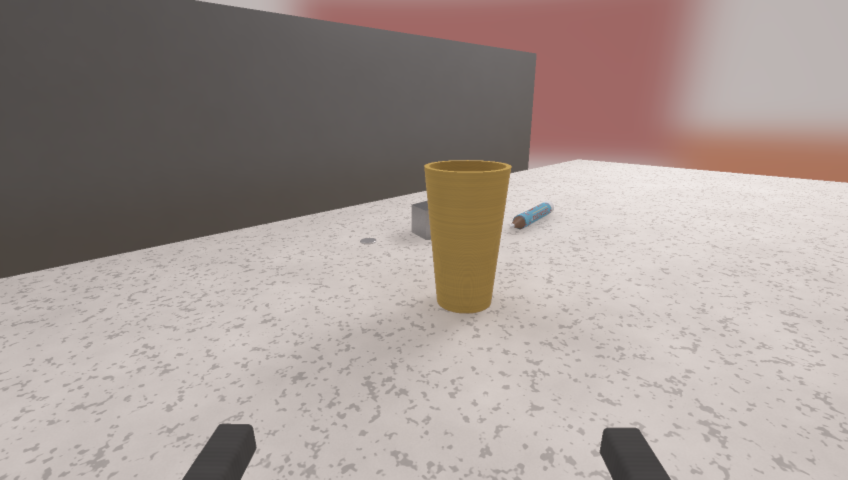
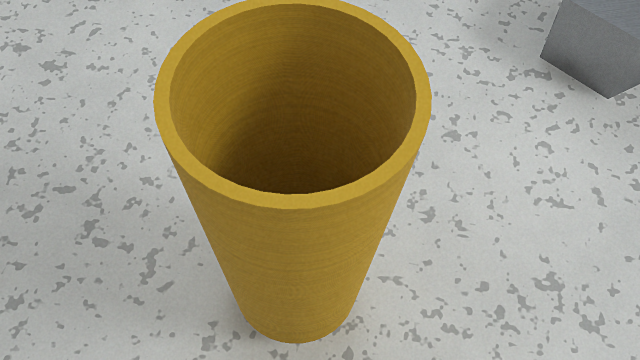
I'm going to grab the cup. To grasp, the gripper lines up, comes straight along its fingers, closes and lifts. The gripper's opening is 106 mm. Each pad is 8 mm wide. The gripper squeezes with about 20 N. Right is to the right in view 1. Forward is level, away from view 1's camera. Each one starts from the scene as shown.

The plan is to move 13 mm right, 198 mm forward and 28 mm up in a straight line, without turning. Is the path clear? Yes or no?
Yes

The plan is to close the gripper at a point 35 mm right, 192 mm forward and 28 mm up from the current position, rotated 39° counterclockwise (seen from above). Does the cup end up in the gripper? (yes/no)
yes

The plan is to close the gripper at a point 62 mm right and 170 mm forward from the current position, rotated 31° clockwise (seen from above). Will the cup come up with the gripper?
No

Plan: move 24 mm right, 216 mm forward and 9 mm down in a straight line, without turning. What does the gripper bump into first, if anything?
Nothing

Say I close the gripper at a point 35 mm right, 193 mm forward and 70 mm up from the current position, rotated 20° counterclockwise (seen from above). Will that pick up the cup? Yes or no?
No

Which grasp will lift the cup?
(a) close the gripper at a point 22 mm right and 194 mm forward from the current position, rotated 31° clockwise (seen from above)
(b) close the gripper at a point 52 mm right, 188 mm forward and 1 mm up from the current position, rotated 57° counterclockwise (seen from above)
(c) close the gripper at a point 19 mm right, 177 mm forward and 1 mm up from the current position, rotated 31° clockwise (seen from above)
(a)
